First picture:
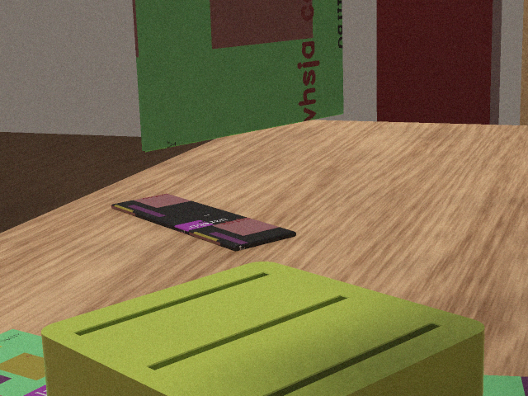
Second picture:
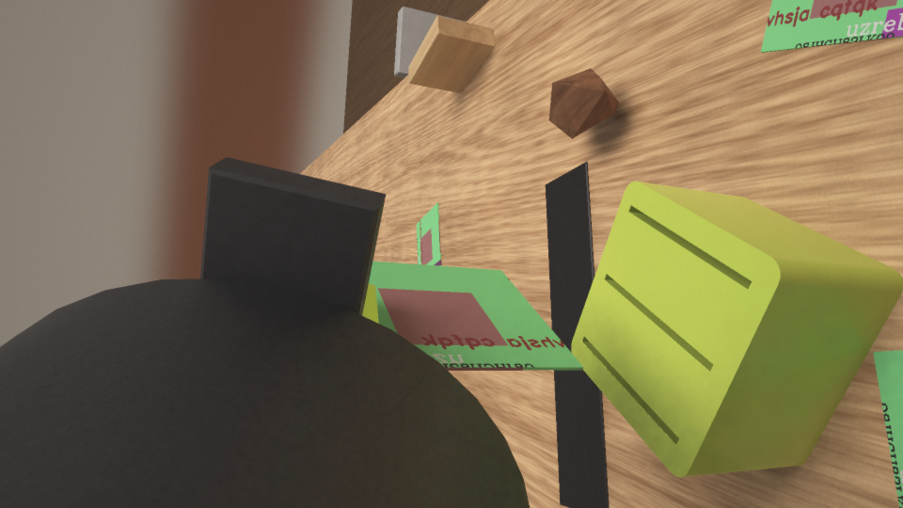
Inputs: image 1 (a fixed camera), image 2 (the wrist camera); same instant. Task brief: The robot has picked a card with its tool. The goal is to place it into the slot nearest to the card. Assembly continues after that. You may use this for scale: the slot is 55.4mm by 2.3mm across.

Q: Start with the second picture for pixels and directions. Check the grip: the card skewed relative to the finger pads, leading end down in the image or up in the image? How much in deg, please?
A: 0°

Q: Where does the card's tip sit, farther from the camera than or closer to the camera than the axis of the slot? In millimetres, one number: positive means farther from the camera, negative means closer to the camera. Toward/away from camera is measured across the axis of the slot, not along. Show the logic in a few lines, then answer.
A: The second picture: leading end at [537, 313], slot at [651, 316]
The first picture: leading end at [252, 131], slot at [256, 328]
Let g be the gap along the axis, d the offset away from the second picture's camera, and s the offset downward in the second picture
s ≈ 0.3 mm
In the second picture it looks 31.5 mm out along the axis: 0.75 g + 0.66 d = 31.5
In the first picture it looks 39.6 mm out along the axis: 0.93 g - 0.34 d - 0.11 s = 39.6
Solving: g = 42.4 mm, d = -0.5 mm
Answer: -0.5

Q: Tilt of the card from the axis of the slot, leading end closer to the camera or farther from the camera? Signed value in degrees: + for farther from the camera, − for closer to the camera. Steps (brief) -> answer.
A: Leading end at [537, 313]
30 mm back along its center line: [440, 309]
If it were straight, that would be at [440, 310]
The difference has a component of 0.2 px farther from the camera
At about 1.37 px/mm, that's 0.2 / 1.37 = 0.1 mm
Its tail end leans asin(0.1 / 30) = 0° that way
Answer: 0

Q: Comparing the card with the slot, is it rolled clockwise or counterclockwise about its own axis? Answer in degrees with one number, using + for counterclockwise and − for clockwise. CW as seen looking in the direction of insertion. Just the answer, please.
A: 0
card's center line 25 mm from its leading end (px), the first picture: [247, 5]
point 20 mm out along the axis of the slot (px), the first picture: [253, 238]
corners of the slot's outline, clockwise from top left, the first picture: [147, 366], [340, 295], [348, 297], [155, 369]
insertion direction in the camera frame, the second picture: [0.92, 0.07, 0.39]
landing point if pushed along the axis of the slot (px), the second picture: [652, 317]
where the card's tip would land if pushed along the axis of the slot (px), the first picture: [258, 328]

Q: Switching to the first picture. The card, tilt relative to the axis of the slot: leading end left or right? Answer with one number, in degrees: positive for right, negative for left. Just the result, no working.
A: 0
